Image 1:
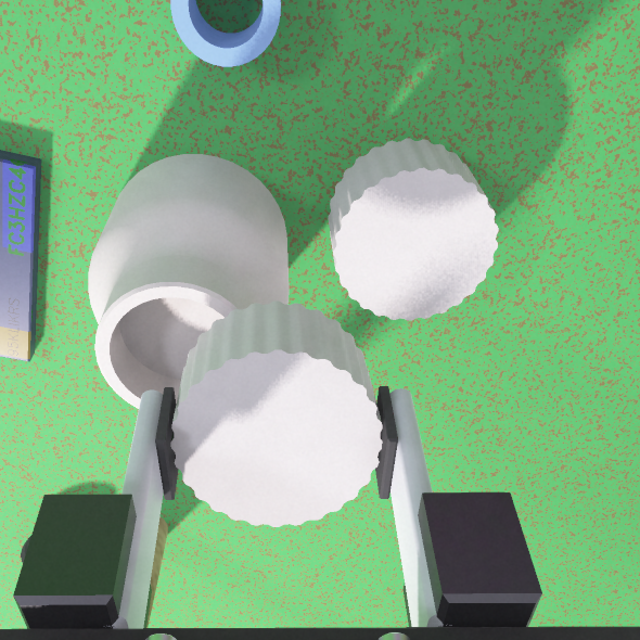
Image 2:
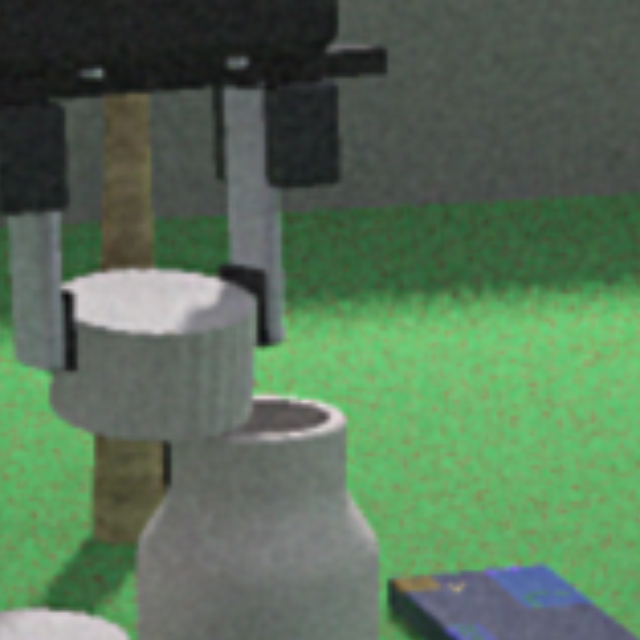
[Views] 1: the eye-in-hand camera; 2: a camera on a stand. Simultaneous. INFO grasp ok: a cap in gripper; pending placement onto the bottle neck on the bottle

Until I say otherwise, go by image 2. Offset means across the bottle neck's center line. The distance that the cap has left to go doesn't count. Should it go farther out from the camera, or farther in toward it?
Farther out from the camera, 5.1 mm.
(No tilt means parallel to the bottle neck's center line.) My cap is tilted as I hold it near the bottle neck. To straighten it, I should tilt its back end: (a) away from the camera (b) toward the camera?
a
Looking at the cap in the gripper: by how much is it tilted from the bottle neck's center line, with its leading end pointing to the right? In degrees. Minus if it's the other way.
-2
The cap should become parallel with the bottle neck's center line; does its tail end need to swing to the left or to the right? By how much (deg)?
Left, 2°
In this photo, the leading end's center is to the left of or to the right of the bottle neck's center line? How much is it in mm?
Left, 22.9 mm
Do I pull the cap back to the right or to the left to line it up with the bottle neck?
right
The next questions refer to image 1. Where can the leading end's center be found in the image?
(275, 388)
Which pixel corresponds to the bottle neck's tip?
(177, 357)
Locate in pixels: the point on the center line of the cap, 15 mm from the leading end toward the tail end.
(276, 422)
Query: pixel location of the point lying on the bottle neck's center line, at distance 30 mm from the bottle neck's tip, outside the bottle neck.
(161, 440)
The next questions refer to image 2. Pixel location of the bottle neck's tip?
(258, 416)
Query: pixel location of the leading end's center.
(151, 406)
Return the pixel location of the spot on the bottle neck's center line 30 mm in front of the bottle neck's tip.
(259, 279)
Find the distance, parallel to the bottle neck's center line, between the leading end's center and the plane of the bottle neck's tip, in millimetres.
3.5 mm
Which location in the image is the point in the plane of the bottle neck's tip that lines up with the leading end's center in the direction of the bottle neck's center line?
(151, 422)
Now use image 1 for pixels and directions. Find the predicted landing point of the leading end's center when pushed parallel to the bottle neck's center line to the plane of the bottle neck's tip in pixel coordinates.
(275, 379)
